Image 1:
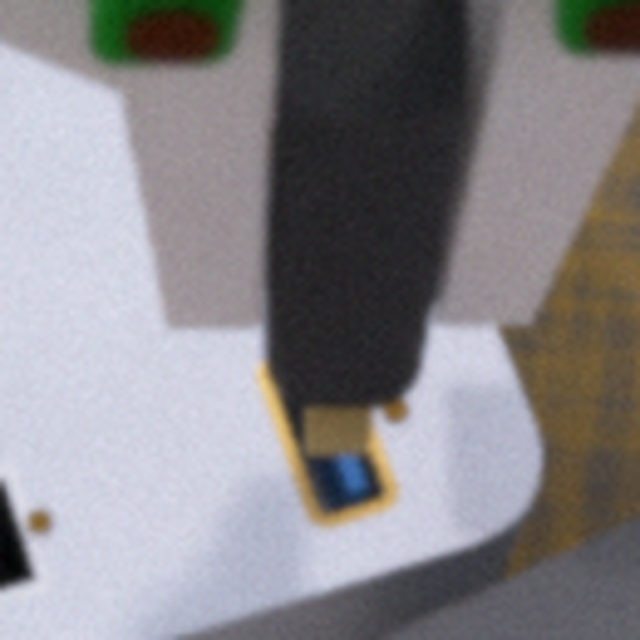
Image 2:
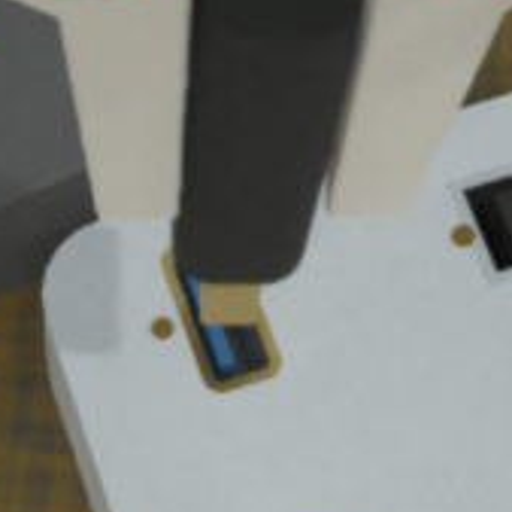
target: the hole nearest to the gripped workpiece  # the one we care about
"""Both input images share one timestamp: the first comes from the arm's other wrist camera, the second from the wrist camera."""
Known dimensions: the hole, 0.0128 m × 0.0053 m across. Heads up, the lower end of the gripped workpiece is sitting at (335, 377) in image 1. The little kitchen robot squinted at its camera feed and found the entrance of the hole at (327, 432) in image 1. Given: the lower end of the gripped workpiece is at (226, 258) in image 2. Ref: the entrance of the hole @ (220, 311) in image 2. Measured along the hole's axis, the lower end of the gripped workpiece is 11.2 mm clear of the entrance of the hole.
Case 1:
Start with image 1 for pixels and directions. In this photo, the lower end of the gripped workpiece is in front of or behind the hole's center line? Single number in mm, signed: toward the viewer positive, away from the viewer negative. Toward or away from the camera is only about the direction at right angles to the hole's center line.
0.2

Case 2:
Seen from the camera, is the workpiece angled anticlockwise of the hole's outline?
No
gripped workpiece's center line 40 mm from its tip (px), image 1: (361, 92)
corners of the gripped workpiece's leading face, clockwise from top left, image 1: (302, 301), (365, 300), (369, 455), (305, 456)
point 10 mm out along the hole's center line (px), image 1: (333, 380)
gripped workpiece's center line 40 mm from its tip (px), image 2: (267, 14)
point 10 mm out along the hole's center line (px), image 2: (226, 267)
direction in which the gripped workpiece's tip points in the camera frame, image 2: [0.06, 0.31, 0.95]
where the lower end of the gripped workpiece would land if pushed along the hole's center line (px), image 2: (219, 308)
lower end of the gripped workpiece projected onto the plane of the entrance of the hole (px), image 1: (328, 436)
